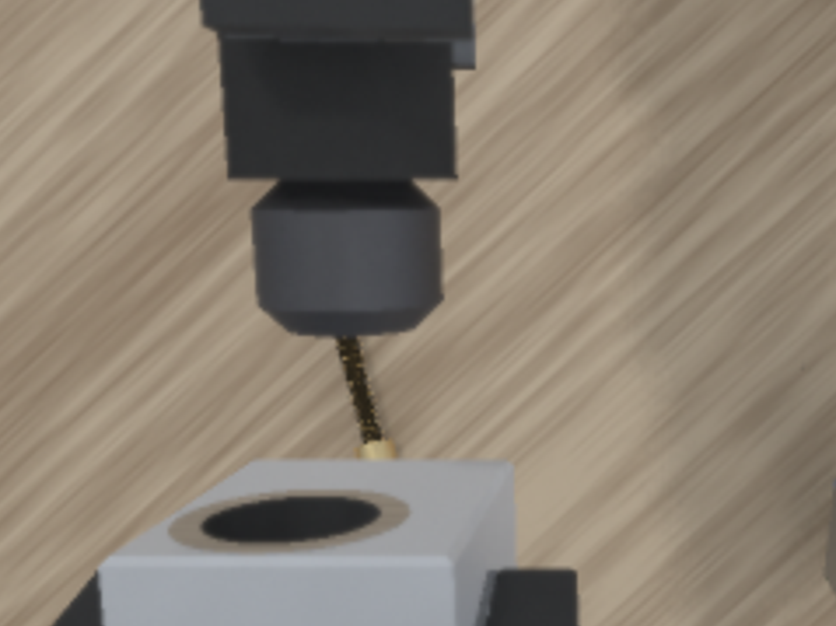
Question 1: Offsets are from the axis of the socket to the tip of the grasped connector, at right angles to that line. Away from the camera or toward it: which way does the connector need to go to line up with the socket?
away
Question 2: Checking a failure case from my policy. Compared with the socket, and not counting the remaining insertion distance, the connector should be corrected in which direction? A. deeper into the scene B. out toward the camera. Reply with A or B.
A
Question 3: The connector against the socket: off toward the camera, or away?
toward the camera
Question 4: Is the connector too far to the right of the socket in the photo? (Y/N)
Y
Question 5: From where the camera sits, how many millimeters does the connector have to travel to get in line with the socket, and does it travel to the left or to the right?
6.8 mm, to the left
